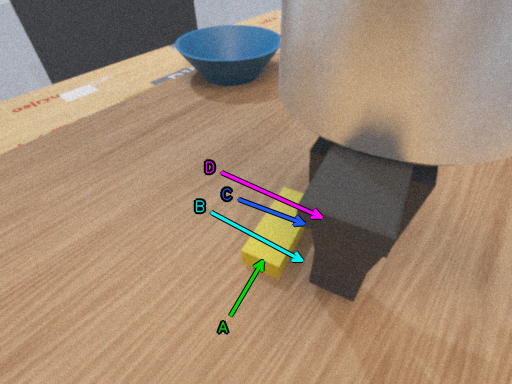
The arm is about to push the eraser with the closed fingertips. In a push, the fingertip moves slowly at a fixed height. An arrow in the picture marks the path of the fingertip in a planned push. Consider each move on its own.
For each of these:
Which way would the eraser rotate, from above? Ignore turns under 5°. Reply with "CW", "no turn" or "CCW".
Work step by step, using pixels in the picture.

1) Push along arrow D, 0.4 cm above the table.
Center of mass: (281, 228)
Path: (222, 172) to (320, 216)
Looking along the push, its line passes 2.1 cm left of the center of mass.
Pushing on the left turns it clockwise.
Answer: CW

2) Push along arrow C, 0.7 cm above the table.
Center of mass: (281, 228)
Path: (239, 199) to (303, 223)
Looking along the push, its line passes 0.8 cm left of the center of mass.
Pushing on the left turns it clockwise.
Answer: CW
